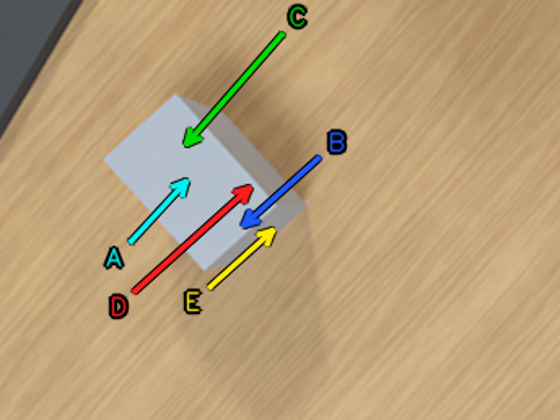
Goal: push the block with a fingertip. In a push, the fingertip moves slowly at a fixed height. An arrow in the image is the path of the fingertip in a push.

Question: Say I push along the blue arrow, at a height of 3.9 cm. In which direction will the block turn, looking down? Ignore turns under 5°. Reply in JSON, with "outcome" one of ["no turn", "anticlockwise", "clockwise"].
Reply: {"outcome": "clockwise"}
